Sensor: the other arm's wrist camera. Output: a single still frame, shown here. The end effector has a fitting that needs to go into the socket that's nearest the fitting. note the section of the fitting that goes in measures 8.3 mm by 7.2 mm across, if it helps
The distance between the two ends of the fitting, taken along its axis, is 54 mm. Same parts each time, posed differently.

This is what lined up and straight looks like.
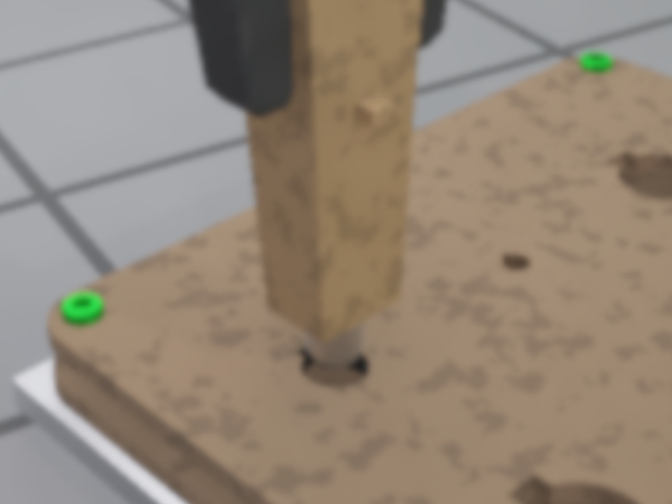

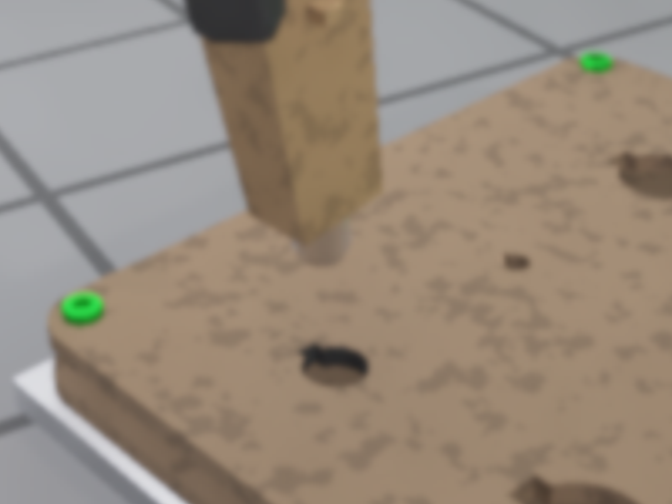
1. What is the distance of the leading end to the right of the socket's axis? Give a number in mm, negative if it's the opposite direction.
-1.0
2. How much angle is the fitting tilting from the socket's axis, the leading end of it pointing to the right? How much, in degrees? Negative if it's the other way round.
7
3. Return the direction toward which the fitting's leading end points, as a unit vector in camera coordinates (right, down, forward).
[0.17, 0.88, 0.44]
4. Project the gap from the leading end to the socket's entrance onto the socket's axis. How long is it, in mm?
15.3 mm

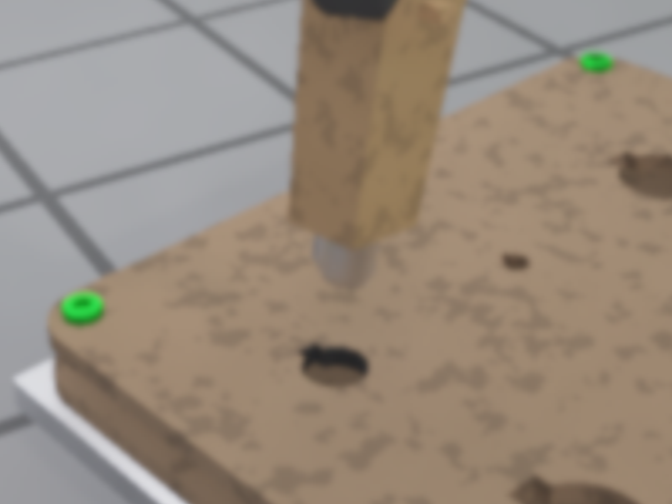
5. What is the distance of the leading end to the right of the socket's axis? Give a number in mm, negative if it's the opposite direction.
1.3
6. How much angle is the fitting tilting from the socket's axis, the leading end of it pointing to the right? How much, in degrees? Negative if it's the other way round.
-9
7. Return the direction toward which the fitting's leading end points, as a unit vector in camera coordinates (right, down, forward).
[-0.11, 0.97, 0.23]
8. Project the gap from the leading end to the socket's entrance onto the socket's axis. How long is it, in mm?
11.2 mm

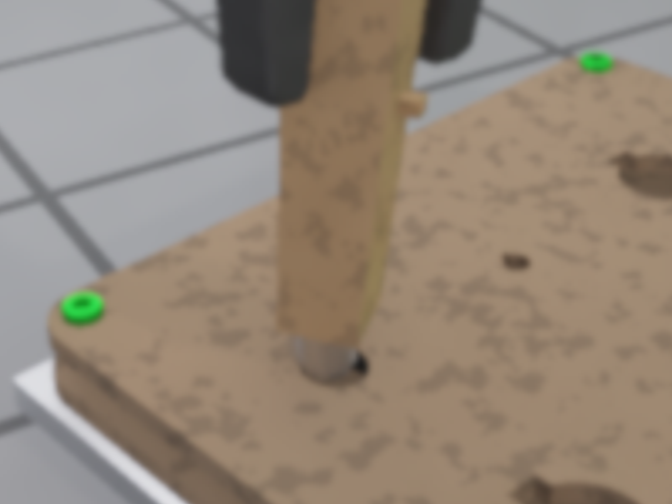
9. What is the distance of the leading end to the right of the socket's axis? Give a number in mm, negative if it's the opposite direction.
-1.3
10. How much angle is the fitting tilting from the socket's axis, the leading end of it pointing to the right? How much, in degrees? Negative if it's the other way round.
-6
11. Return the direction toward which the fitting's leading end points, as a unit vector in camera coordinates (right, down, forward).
[-0.05, 0.96, 0.28]
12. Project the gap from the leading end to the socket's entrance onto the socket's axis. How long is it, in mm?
0.5 mm
